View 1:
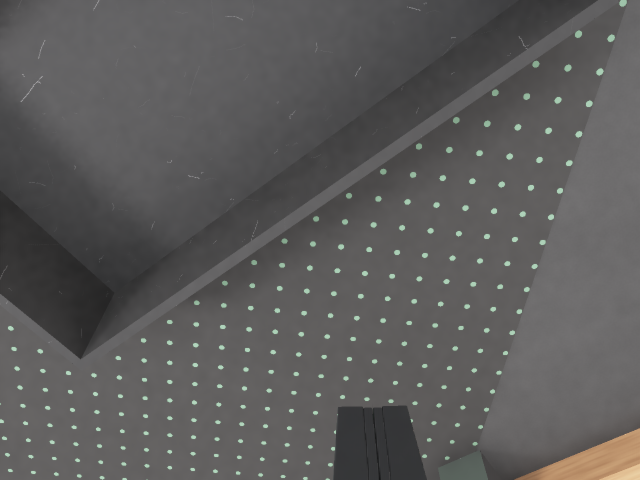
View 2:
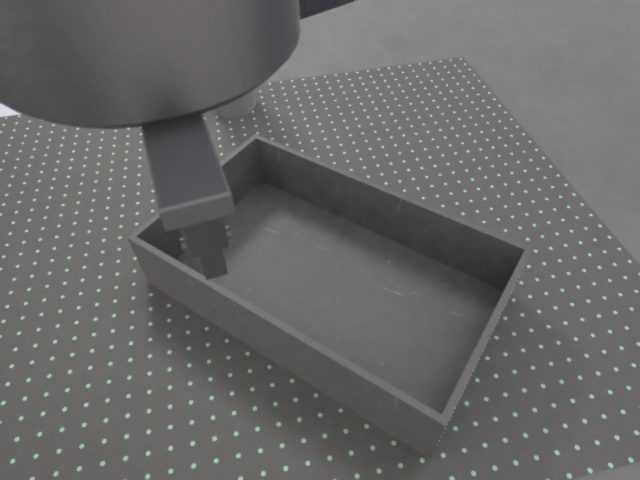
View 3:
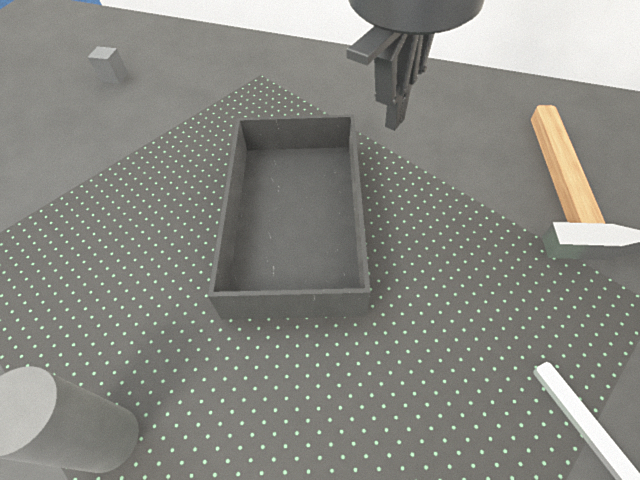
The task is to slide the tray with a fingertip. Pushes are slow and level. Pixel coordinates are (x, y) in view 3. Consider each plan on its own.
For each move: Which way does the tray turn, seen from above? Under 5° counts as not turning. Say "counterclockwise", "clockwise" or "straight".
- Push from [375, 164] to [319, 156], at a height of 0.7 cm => counterclockwise
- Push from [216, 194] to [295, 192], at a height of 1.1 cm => clockwise
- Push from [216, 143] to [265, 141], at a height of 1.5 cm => clockwise
